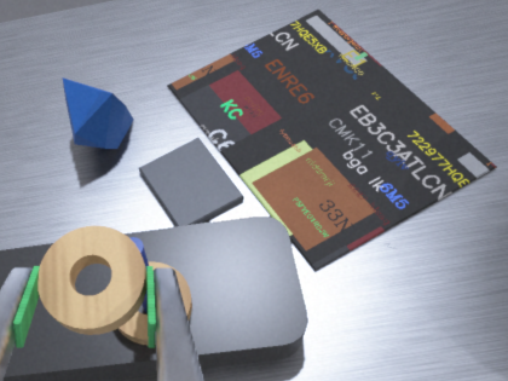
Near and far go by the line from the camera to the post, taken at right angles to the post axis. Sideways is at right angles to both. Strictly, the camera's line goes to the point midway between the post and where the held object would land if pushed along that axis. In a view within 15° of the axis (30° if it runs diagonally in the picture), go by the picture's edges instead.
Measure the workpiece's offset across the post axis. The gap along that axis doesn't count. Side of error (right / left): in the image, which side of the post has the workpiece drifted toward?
Left

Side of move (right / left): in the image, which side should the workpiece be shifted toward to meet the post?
Right

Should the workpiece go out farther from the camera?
Yes

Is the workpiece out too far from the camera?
No

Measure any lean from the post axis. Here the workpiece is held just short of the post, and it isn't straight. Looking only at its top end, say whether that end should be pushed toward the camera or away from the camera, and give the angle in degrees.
Away from the camera, 4°

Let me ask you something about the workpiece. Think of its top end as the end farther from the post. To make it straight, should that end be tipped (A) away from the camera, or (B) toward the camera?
A

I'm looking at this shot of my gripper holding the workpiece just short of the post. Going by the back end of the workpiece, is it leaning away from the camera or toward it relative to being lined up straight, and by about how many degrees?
Toward the camera, 4°
